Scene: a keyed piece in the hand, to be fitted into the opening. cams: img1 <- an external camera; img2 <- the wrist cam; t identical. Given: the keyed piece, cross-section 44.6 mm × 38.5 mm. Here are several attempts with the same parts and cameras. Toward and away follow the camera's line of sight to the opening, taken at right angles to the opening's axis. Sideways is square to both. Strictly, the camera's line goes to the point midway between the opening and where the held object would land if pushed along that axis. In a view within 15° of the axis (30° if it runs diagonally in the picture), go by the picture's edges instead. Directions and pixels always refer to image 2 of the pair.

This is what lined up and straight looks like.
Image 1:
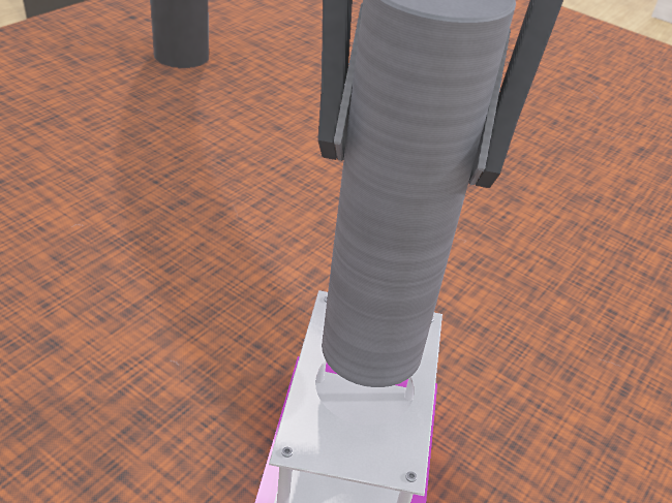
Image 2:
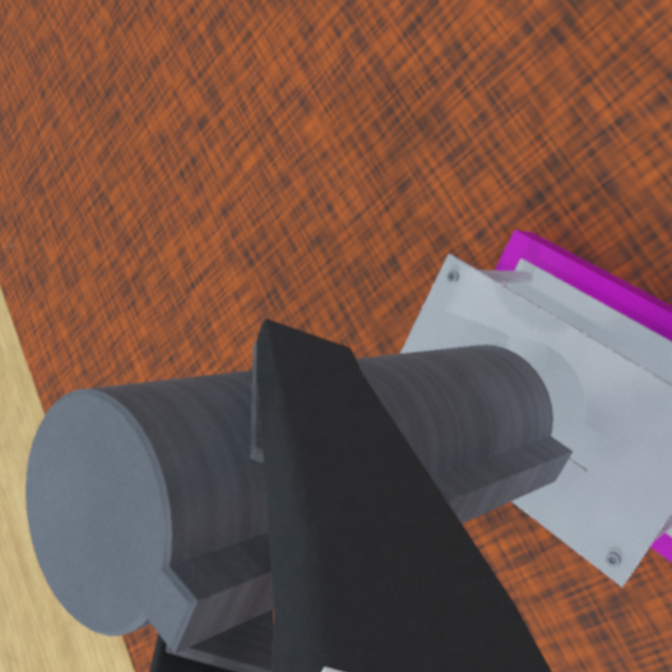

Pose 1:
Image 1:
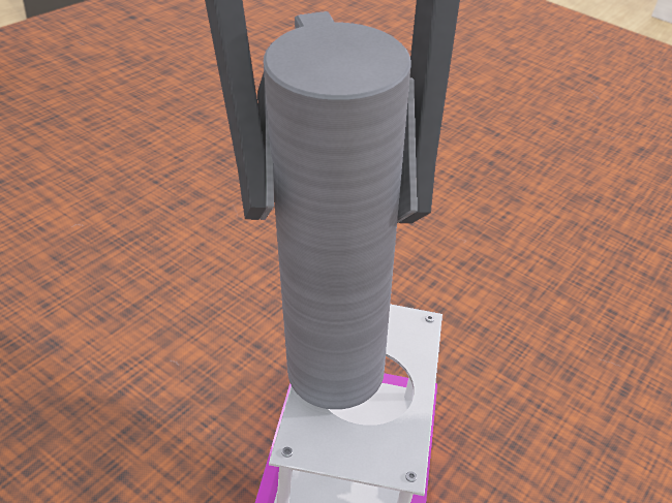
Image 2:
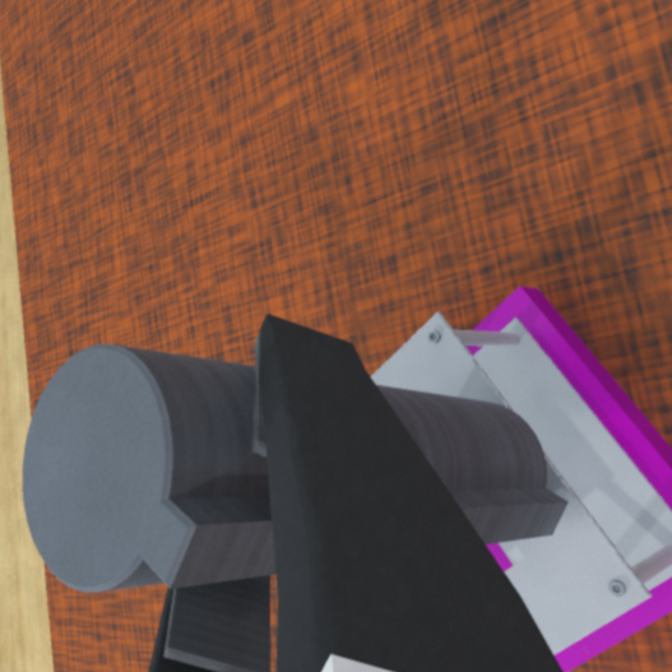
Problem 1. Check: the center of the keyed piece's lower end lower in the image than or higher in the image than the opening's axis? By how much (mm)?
higher, 3.4 mm
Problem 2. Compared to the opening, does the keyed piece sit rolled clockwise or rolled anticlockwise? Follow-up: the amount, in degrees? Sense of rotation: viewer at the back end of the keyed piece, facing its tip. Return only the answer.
anticlockwise, 27°
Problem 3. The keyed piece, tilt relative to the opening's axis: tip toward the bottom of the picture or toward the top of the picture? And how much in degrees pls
down, 6°
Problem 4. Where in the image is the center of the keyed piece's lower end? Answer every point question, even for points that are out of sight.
(482, 469)
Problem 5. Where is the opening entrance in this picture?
(456, 488)
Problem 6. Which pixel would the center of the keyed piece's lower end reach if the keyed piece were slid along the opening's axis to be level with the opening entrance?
(488, 467)

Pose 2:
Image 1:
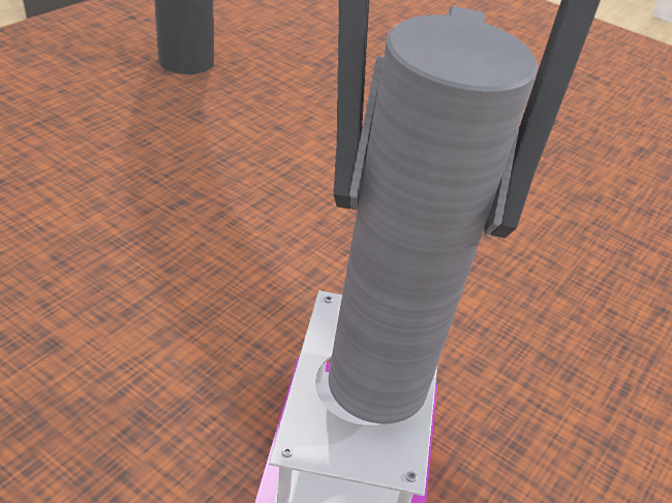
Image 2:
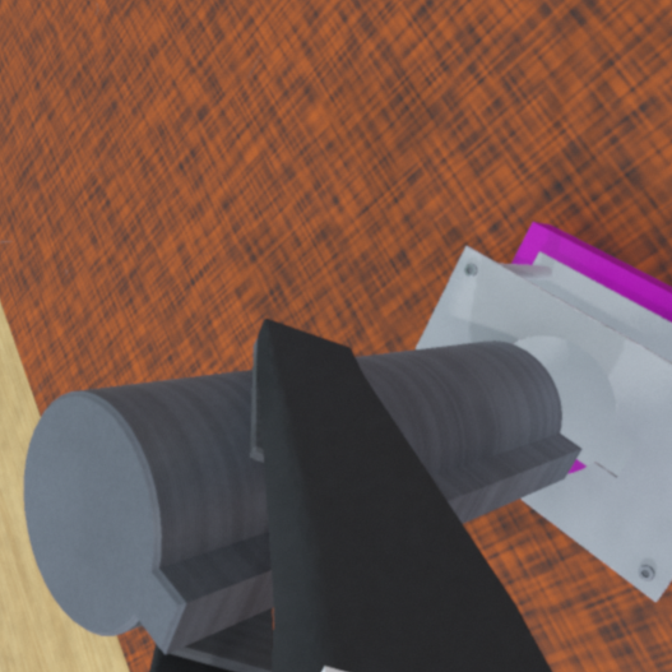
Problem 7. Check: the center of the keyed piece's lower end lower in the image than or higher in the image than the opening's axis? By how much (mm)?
higher, 2.5 mm
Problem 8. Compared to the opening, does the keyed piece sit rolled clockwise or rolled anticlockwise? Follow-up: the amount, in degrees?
0°
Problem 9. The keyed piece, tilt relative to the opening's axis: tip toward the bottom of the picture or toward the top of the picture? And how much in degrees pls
0°
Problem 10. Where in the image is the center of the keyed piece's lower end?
(497, 408)
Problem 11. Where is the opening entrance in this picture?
(544, 405)
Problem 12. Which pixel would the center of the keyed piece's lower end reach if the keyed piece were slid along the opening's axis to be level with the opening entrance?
(514, 404)

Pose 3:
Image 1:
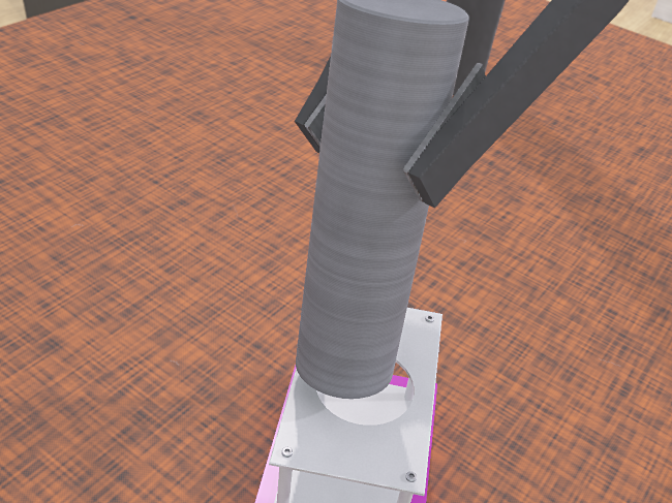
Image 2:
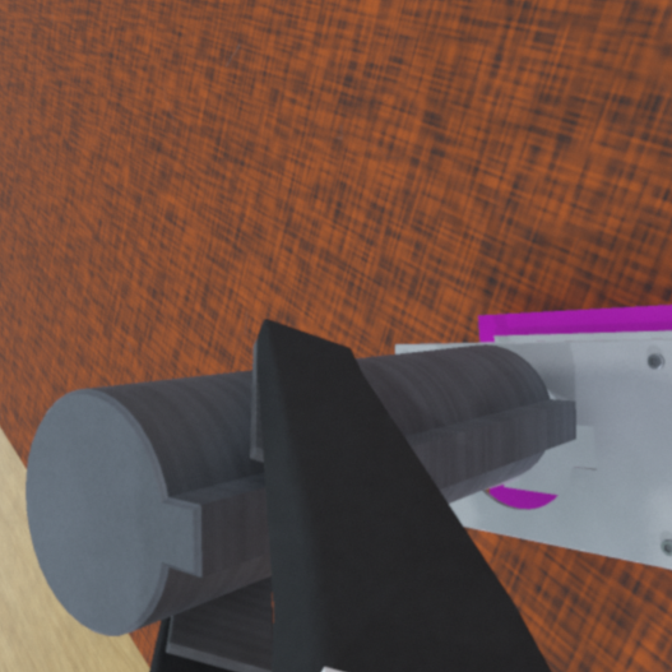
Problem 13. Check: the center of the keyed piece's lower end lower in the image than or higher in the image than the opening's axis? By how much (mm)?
higher, 9.3 mm
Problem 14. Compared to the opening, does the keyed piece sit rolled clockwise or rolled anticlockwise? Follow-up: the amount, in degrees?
clockwise, 3°
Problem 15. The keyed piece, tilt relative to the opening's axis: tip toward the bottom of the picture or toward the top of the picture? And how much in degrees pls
up, 2°
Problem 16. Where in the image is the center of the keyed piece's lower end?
(488, 411)
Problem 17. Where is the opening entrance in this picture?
(511, 440)
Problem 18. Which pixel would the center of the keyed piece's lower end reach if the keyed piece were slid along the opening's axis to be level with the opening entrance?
(507, 408)

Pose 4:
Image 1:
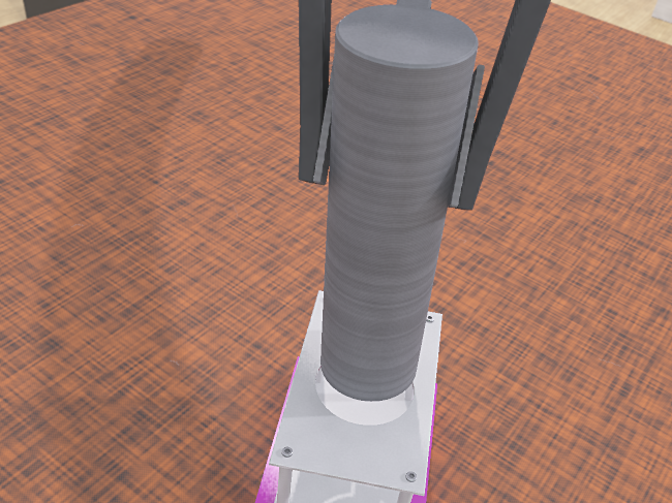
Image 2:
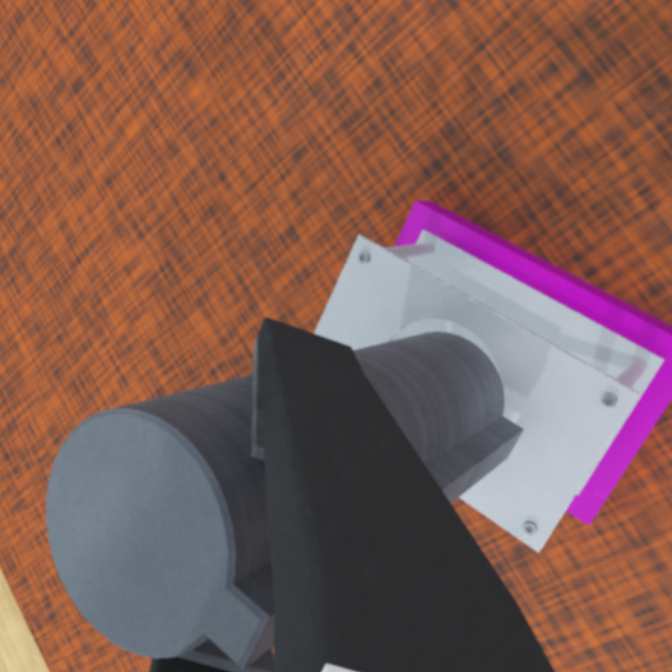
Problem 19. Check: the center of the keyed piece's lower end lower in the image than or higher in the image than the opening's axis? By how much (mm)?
lower, 3.9 mm
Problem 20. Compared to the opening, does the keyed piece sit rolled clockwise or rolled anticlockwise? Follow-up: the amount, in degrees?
anticlockwise, 1°
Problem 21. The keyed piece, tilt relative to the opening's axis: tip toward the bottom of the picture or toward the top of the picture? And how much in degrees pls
down, 2°
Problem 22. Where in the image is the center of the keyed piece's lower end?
(440, 395)
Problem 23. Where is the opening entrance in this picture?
(436, 382)
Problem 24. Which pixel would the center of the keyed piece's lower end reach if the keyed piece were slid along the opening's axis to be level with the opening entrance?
(449, 390)

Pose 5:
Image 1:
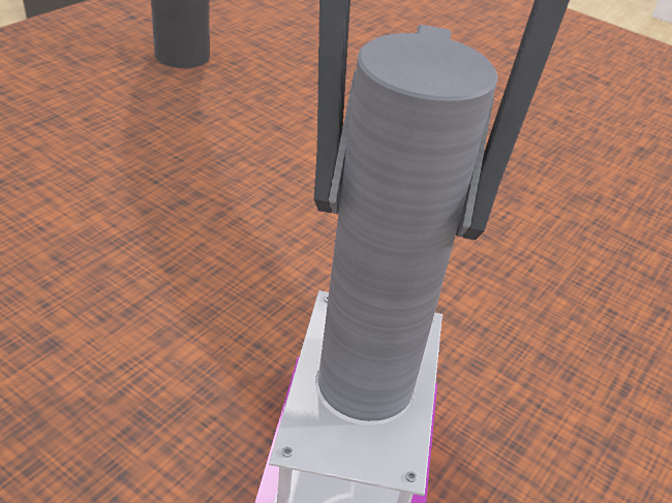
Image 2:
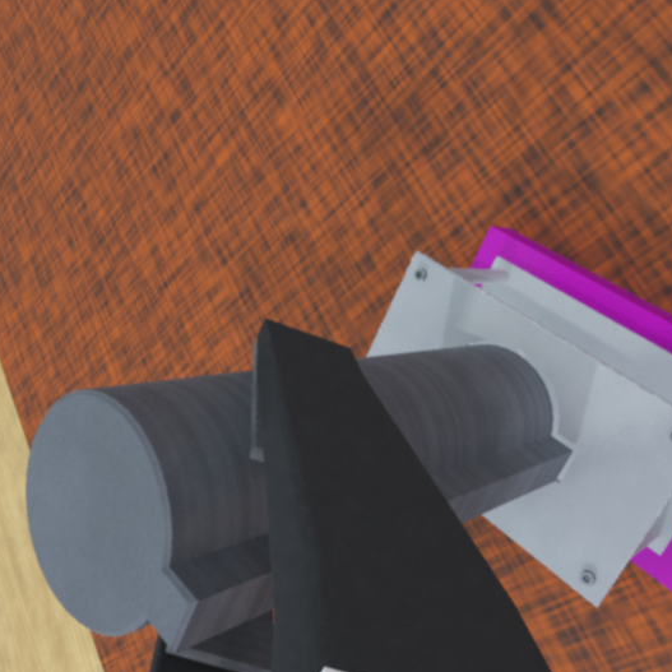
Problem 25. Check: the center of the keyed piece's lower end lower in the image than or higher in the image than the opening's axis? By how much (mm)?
lower, 0.1 mm
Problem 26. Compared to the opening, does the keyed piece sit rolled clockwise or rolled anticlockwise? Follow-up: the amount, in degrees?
0°
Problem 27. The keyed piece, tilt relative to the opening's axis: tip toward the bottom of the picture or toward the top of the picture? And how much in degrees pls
0°
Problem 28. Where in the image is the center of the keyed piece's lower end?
(488, 411)
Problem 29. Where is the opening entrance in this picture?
(490, 410)
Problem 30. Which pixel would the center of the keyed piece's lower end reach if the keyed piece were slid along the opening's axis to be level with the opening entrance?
(490, 410)
